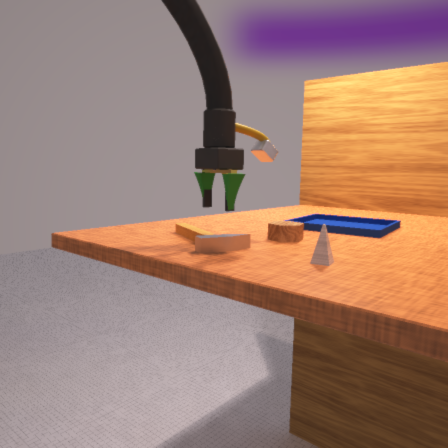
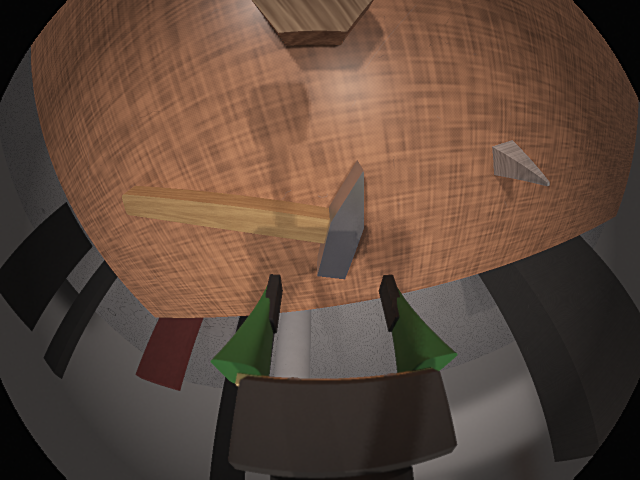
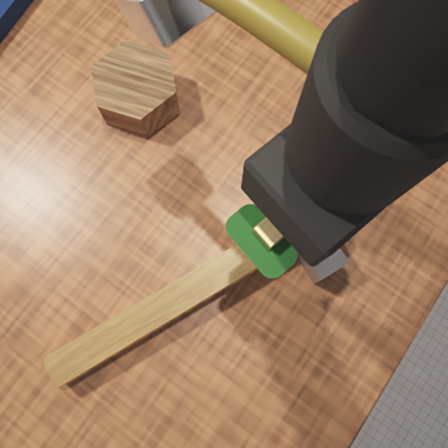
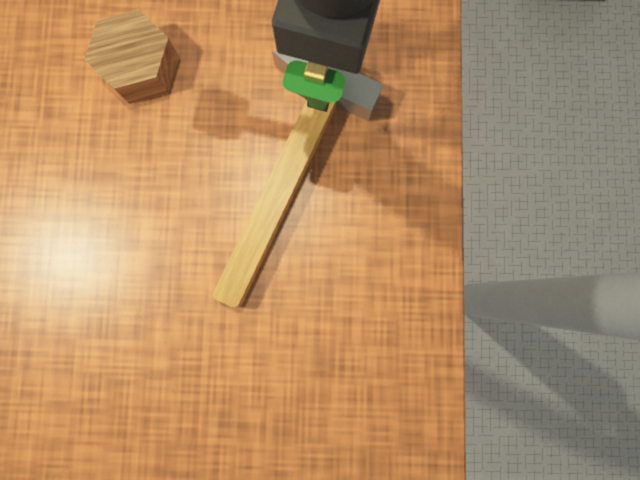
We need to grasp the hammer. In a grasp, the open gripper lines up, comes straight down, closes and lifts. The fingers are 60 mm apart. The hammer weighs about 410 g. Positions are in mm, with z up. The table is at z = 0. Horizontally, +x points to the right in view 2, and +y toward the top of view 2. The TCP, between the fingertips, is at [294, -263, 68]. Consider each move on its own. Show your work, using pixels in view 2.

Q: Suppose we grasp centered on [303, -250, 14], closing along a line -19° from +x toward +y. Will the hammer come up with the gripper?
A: Open fingertips: [302, 207] and [375, 229]
Their height above the table: 14 mm
Way in: a finger hits the hammer at [298, 217].
Answer: No.

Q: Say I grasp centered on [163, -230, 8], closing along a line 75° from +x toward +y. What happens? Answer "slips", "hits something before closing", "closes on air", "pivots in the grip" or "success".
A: Open fingertips: [177, 226] and [172, 166]
Their height above the table: 8 mm
Way in: clear.
The fingers overlap it by 11 mm from their tips.
Width at the pads: 22 mm
Once gripped, the pads press on it head-on.
Weight: about 410 g
Center of mass: [325, 230], 134 mm horizontally from the middle of where it's gripped
That's more twist than the pads can resist.
Answer: pivots in the grip

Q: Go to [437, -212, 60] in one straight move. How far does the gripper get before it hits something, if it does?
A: Path of the gripper's tip: [332, 283] to [528, 212]
Height above the table: 68 mm to 60 mm
Nothing is in the way.
Answer: All the way

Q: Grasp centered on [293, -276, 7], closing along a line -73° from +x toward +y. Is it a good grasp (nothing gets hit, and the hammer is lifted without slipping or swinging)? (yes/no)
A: Open fingertips: [315, 211] and [334, 265]
Their height above the table: 7 mm
Way in: a finger hits the hammer at [344, 277].
Answer: no

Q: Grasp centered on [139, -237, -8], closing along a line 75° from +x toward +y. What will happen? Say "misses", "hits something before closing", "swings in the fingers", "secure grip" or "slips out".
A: Open fingertips: [170, 224] and [165, 171]
Their height above the table: -8 mm
Way in: a finger hits the table at [154, 172].
Answer: hits something before closing

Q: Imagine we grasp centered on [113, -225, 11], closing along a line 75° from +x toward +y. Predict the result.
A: Open fingertips: [139, 225] and [130, 170]
Their height above the table: 11 mm
Way in: clear.
The fingers overlap it by 8 mm from their tips.
Width at the pads: 22 mm
Once gripped, the pads press on it head-on.
Weight: about 410 g
Center of mass: [325, 230], 183 mm horizontally from the middle of where it's gripped
That's more twist than the pads can resist.
Answer: It swings in the fingers, since they grip too far from its center of mass.
